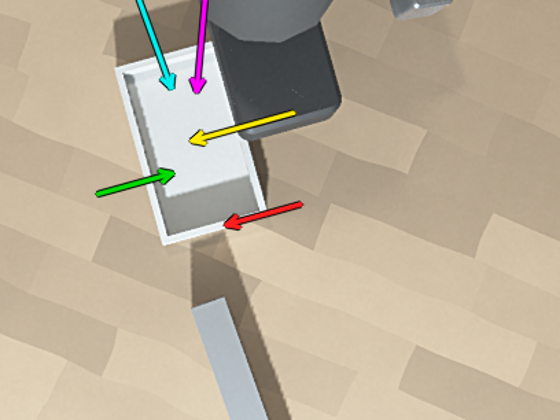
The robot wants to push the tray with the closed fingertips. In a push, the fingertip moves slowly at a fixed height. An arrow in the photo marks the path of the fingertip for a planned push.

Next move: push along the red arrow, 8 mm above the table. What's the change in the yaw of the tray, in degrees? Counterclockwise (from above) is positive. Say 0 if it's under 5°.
-19
